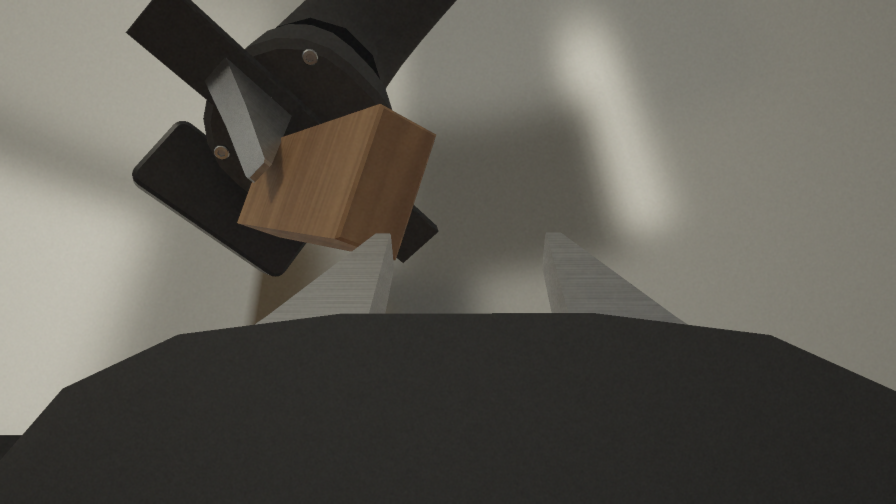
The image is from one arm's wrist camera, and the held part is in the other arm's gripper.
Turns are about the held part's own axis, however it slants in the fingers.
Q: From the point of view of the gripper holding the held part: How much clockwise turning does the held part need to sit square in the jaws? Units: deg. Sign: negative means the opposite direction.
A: -18
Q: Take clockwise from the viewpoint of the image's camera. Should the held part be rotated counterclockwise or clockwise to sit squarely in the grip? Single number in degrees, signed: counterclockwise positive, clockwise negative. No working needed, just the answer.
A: -18
